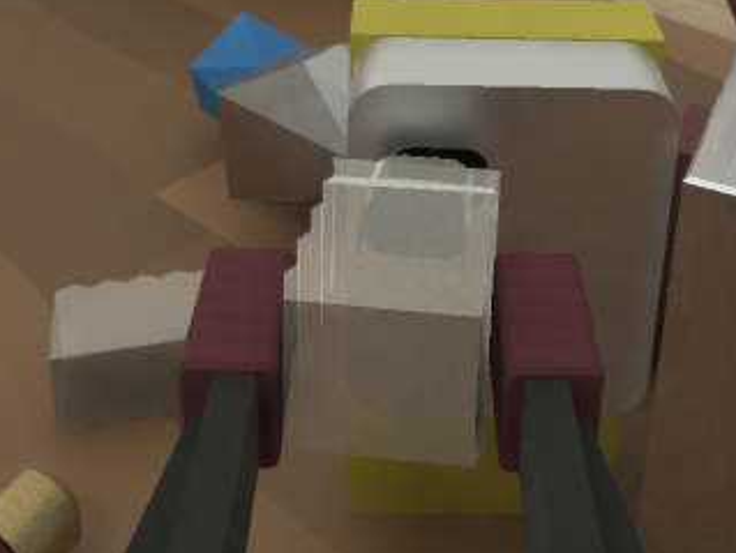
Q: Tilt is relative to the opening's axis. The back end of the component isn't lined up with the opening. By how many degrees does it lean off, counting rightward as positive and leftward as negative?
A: -6°

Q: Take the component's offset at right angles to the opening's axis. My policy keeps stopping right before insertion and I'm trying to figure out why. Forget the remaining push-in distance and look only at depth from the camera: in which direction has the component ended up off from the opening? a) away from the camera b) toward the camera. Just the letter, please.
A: b

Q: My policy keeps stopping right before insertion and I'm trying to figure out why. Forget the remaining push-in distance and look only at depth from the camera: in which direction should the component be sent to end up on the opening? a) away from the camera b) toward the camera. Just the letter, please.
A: a

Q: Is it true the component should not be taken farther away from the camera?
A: No

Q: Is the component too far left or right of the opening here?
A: left

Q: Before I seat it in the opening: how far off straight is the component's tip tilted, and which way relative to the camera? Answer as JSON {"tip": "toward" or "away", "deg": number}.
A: {"tip": "away", "deg": 8}
